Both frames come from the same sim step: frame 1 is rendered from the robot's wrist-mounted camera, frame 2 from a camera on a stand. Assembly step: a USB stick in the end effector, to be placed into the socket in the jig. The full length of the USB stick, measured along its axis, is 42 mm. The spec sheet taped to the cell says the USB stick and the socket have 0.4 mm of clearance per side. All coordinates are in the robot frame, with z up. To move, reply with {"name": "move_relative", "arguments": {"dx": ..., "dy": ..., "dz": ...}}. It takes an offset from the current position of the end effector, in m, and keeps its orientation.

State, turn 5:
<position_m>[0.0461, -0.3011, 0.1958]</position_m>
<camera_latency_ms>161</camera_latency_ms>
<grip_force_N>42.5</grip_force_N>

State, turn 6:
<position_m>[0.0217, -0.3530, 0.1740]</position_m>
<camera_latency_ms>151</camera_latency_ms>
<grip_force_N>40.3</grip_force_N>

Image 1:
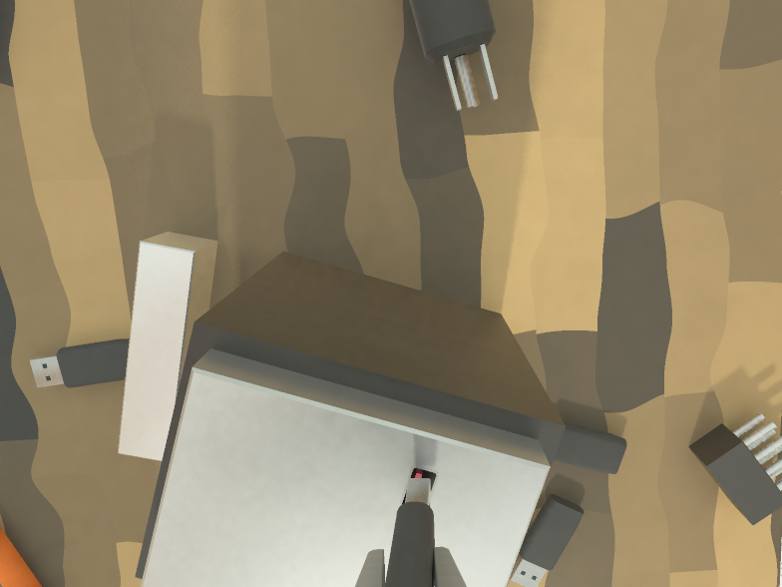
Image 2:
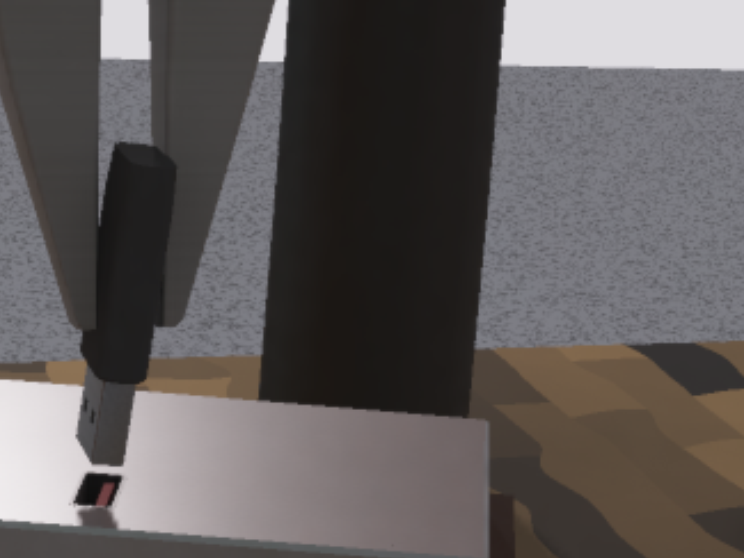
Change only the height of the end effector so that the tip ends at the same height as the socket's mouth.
{"name": "move_relative", "arguments": {"dx": 0.0000, "dy": 0.0000, "dz": -0.0060}}

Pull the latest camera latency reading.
151 ms

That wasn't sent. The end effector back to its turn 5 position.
{"name": "move_relative", "arguments": {"dx": 0.0244, "dy": 0.0519, "dz": 0.0218}}
